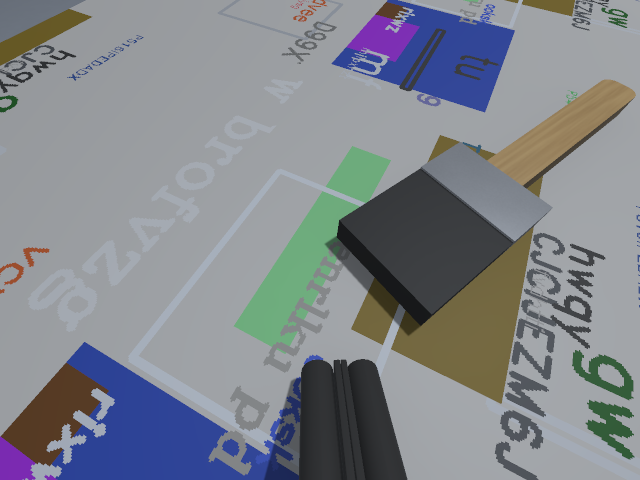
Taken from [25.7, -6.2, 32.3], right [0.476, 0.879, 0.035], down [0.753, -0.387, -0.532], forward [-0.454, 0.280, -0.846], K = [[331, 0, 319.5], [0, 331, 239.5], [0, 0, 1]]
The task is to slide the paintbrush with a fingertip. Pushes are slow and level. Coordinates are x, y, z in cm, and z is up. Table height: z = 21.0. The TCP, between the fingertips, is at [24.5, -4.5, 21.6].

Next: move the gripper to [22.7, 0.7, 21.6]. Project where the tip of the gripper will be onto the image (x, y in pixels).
[433, 261]

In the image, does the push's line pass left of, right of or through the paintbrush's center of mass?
Through it

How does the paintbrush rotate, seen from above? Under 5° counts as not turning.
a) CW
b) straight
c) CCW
b

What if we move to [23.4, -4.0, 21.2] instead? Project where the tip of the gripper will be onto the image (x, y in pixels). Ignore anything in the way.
[334, 341]

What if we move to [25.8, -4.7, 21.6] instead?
[355, 423]

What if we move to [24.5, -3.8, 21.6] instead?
[359, 364]

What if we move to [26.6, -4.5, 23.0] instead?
[388, 448]

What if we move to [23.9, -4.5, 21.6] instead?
[329, 358]
